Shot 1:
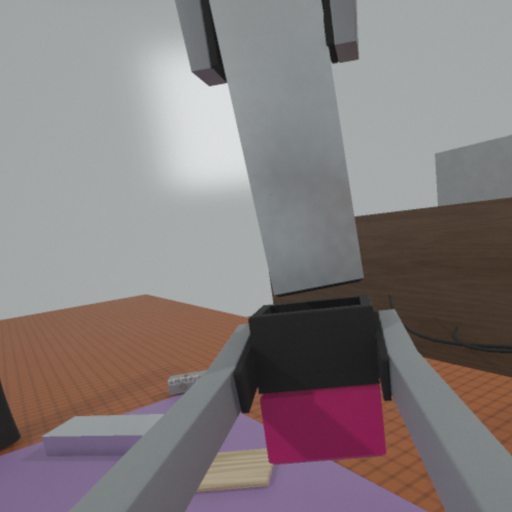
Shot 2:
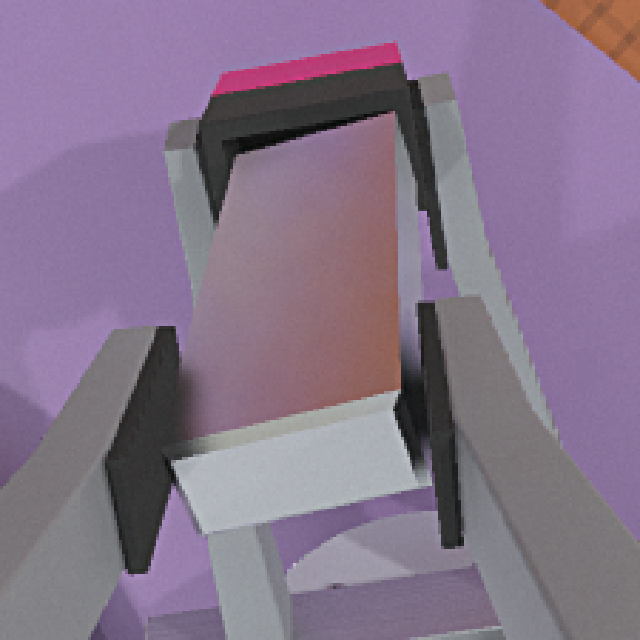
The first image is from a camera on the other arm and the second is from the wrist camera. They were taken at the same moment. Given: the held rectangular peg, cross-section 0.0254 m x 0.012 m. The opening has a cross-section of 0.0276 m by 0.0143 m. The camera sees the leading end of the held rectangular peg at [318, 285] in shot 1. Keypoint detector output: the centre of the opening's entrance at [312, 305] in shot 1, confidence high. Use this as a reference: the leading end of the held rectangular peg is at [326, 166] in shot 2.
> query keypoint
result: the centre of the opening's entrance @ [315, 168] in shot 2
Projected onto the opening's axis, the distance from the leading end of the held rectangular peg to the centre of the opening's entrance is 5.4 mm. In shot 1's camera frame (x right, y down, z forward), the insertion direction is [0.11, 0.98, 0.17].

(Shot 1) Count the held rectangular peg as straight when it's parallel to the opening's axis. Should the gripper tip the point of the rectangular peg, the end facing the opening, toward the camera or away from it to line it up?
Toward the camera
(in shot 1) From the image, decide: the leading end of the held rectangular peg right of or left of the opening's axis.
right
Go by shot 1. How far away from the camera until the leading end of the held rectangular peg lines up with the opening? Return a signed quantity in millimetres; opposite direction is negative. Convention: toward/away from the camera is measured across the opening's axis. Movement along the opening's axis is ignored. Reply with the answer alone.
-1.3
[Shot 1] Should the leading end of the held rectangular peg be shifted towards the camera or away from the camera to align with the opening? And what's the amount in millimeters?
towards, 1.3 mm
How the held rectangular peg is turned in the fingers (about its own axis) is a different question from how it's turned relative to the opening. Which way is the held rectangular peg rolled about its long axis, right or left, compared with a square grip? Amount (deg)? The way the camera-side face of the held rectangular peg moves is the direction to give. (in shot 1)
right, 11 deg
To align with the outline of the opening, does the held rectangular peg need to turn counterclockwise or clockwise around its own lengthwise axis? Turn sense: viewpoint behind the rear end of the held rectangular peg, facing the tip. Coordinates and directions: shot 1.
clockwise
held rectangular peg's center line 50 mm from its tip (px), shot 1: [283, 99]
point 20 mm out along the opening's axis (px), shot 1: [304, 235]
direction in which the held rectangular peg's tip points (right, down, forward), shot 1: [0.17, 0.94, 0.30]
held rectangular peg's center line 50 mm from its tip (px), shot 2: [309, 334]
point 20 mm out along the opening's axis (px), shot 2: [312, 205]
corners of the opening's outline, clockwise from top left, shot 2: [221, 140], [393, 109], [407, 196], [240, 225]
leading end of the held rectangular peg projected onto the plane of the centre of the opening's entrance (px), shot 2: [327, 157]
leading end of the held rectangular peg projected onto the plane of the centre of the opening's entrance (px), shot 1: [320, 303]
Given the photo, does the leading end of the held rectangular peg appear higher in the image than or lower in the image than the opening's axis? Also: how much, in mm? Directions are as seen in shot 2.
higher, 1.9 mm
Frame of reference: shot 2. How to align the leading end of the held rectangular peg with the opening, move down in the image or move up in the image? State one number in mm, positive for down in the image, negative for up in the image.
1.9
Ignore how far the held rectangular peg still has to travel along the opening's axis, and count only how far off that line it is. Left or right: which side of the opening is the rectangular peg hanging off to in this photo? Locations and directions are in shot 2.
right
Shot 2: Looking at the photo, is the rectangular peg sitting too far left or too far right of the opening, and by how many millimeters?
Too far right, 1.9 mm
